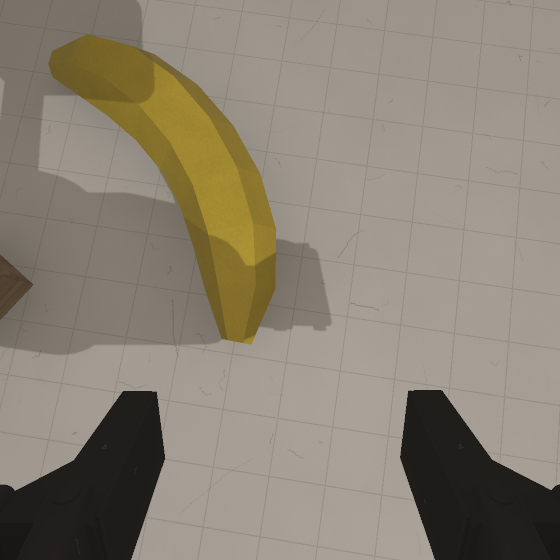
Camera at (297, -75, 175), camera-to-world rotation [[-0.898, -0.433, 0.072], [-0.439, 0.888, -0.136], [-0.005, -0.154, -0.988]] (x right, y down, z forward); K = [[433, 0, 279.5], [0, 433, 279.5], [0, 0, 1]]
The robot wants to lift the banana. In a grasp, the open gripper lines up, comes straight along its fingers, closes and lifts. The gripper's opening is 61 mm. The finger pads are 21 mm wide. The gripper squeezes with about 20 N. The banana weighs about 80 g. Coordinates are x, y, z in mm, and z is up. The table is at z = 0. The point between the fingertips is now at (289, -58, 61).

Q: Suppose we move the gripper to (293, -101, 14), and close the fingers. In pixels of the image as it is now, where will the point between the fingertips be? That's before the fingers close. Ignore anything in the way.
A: (324, 288)

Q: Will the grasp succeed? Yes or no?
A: No
